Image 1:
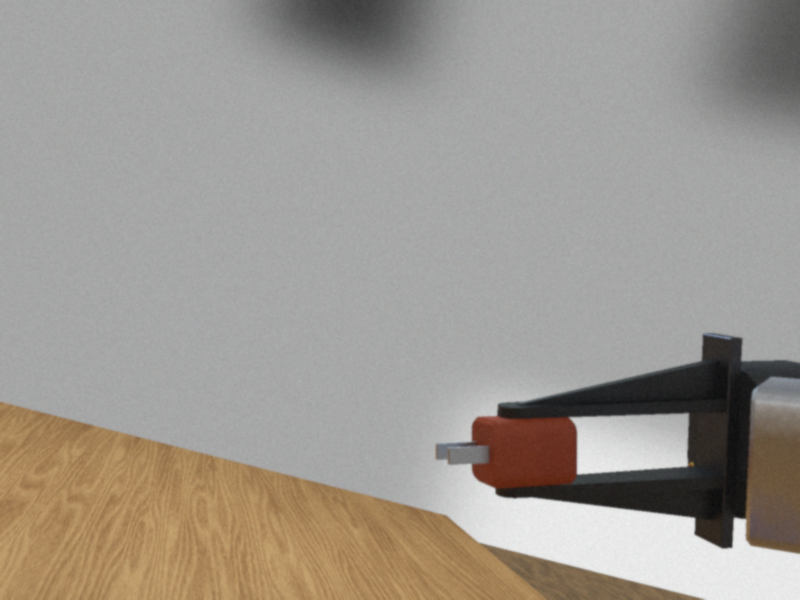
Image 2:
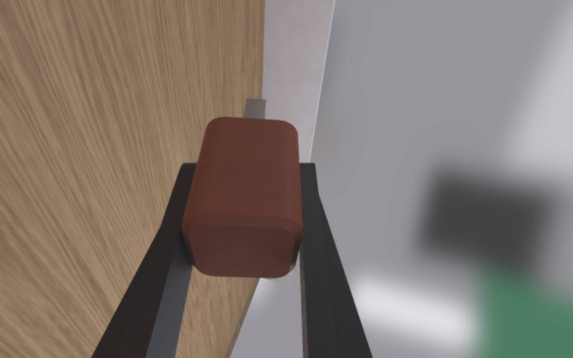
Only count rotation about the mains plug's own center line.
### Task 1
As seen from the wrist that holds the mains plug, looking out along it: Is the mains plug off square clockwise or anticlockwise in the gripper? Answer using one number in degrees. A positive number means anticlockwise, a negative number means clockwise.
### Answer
-4
